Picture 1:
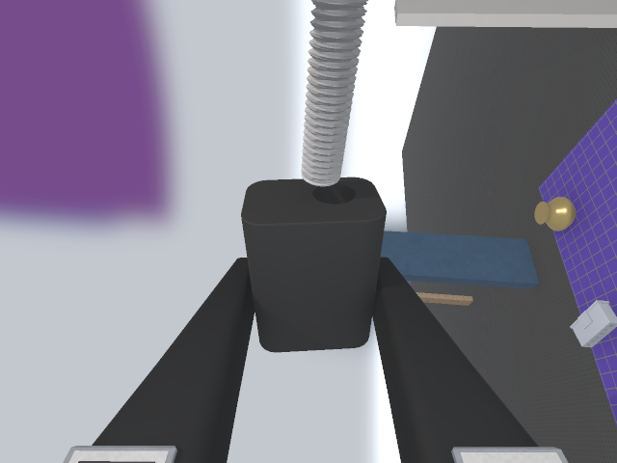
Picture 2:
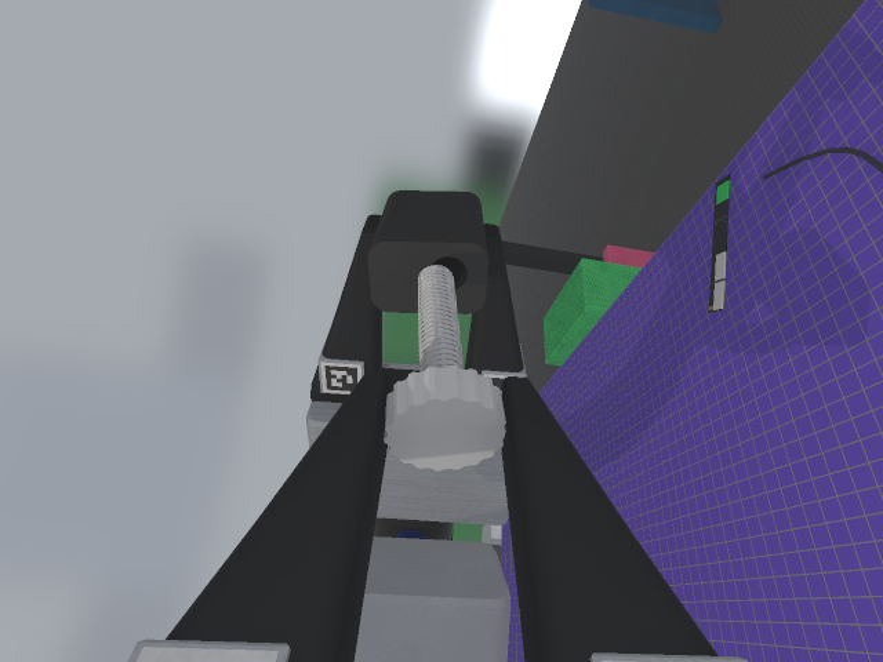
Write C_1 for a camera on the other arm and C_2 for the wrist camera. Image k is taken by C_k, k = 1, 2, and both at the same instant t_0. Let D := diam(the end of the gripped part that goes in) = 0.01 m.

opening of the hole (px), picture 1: (333, 193)
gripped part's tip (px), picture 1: (320, 175)
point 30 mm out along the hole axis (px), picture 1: (338, 59)
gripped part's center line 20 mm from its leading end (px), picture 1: (329, 92)
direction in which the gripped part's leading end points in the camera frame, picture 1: [-0.07, 0.74, 0.67]
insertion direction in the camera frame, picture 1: [0.01, 0.83, 0.56]
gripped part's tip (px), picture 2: (435, 279)
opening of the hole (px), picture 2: (447, 274)
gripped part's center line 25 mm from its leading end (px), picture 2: (439, 343)
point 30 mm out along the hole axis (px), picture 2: (446, 334)
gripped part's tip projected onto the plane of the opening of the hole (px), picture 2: (436, 271)
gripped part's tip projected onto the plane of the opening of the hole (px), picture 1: (320, 192)
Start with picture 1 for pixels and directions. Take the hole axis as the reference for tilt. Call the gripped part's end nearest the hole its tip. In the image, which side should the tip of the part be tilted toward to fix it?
Right
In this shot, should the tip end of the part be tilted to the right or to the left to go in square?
It should be tilted to the right.
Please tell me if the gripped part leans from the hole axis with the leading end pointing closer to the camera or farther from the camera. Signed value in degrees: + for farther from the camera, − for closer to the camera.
8
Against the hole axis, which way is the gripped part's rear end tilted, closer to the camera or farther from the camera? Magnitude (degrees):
8° closer
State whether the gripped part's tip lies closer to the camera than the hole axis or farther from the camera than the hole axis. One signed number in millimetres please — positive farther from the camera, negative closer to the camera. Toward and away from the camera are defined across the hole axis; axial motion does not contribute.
0.4
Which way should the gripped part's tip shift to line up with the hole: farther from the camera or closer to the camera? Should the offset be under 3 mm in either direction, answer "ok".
ok
